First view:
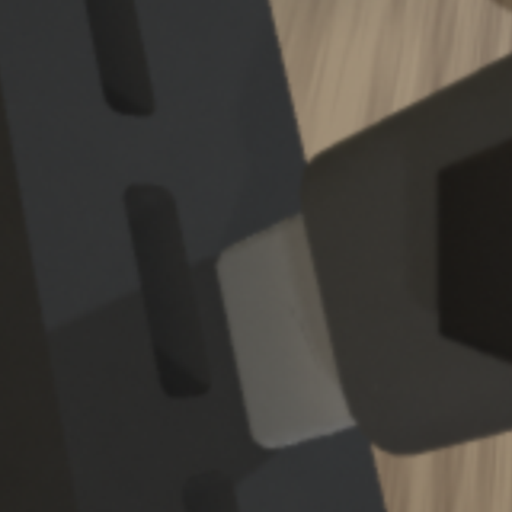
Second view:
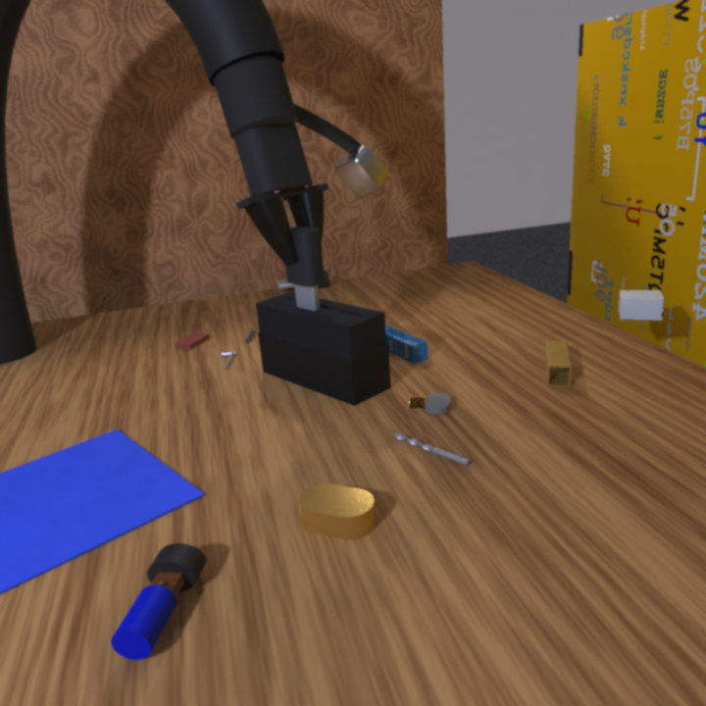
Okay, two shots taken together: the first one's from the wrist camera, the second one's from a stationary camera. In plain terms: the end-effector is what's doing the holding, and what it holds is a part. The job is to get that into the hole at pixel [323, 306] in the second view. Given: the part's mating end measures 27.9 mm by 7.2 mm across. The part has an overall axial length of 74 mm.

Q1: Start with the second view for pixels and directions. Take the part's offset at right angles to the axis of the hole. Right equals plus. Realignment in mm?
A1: 14.6 mm
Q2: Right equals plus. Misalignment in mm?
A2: -14.6 mm
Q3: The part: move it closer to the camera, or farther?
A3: Farther
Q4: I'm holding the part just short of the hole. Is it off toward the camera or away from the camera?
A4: It's off toward the camera.
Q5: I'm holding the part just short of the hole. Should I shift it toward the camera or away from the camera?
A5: I should shift it away from the camera.
